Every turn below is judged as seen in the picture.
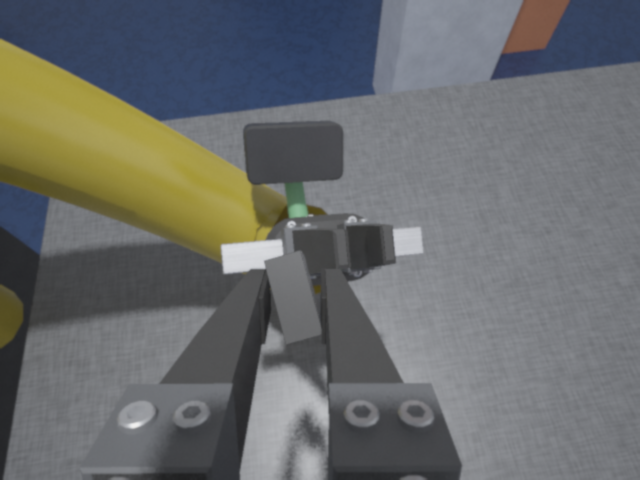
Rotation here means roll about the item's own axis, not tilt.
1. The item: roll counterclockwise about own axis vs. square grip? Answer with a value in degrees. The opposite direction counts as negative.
16

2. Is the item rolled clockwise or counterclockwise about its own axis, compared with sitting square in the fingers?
Counterclockwise
